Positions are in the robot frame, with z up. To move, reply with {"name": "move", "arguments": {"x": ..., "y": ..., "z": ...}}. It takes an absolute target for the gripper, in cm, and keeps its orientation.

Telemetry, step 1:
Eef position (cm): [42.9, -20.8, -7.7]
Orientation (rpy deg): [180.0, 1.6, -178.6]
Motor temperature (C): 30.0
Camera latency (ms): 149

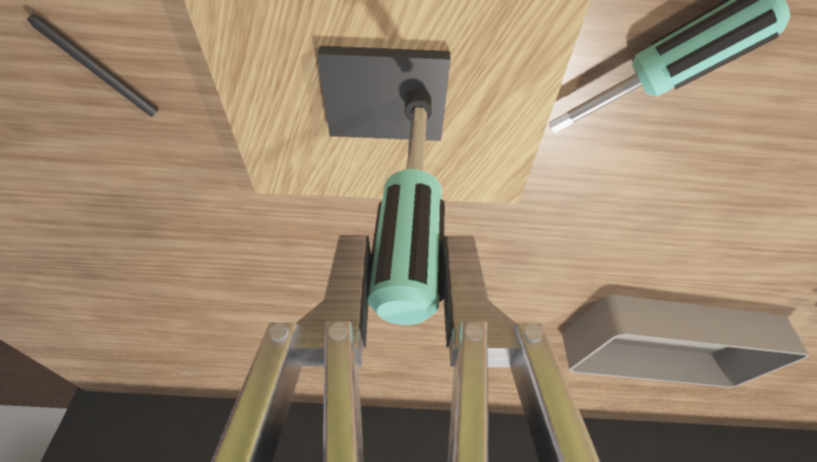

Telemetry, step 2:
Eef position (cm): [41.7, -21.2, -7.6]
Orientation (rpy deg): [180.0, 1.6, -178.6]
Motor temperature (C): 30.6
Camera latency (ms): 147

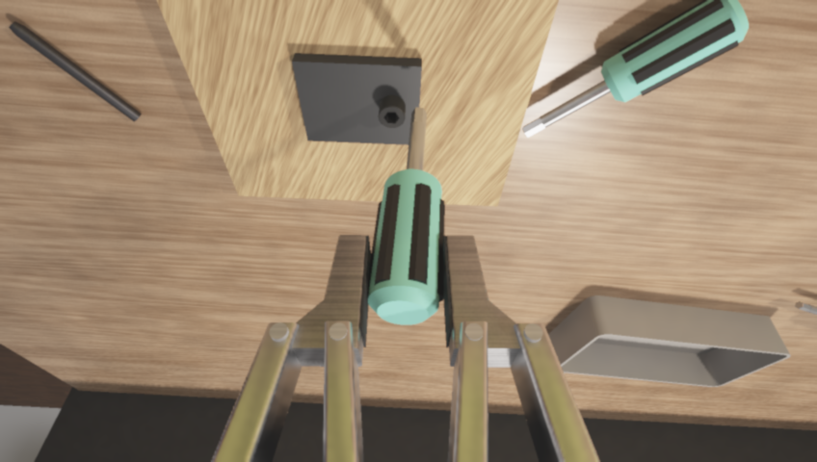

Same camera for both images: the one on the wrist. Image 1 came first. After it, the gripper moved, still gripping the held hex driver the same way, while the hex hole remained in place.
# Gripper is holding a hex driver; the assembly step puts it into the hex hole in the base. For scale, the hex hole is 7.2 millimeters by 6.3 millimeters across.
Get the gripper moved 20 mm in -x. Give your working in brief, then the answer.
Now at [41.7, -21.2, -7.6]
Move by [-2.0, 0.0, 0.0]
x: 41.7 - 2.0 = 39.7
y: -21.2 + 0.0 = -21.2
z: -7.6 + 0.0 = -7.6
So: {"name": "move", "arguments": {"x": 39.7, "y": -21.2, "z": -7.6}}
